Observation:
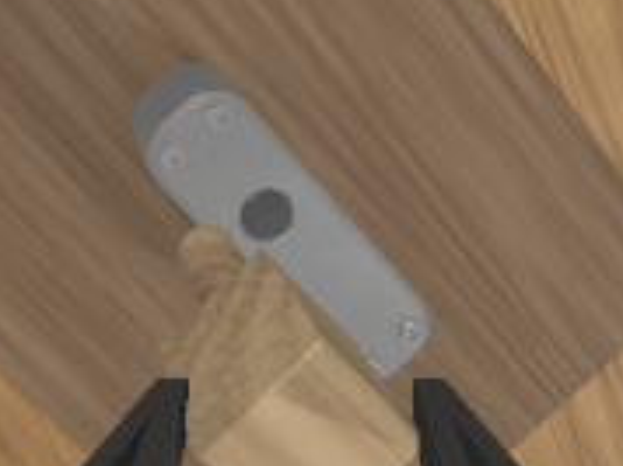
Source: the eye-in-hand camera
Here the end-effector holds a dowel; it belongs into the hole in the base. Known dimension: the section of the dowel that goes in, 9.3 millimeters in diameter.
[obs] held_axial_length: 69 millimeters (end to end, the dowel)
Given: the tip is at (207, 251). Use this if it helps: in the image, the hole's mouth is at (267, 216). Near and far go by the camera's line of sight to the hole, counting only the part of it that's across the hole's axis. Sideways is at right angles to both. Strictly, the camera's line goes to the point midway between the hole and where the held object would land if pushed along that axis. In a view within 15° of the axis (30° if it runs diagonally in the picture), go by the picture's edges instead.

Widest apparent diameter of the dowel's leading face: 57 px
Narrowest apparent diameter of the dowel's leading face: 52 px
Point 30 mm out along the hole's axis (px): (308, 278)
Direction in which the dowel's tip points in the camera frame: [-0.25, -0.20, 0.95]
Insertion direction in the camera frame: [-0.24, -0.24, 0.94]
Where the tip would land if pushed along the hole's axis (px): (193, 221)
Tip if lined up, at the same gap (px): (286, 246)
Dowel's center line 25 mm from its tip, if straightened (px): (235, 313)
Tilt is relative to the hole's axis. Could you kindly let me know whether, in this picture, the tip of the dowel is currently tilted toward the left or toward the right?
The tip is tilted toward the left.
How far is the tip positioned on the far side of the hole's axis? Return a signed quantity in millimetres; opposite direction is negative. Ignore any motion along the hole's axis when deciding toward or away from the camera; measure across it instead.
-6.2
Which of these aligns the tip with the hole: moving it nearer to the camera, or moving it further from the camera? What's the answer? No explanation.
Further
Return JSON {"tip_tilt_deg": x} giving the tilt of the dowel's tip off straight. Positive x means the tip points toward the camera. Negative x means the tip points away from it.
{"tip_tilt_deg": -2}
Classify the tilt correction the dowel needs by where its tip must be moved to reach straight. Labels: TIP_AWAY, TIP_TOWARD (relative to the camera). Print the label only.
TIP_TOWARD
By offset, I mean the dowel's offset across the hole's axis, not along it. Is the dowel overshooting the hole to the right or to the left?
left
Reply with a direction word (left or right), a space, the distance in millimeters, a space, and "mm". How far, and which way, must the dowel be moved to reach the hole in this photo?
right 11.9 mm
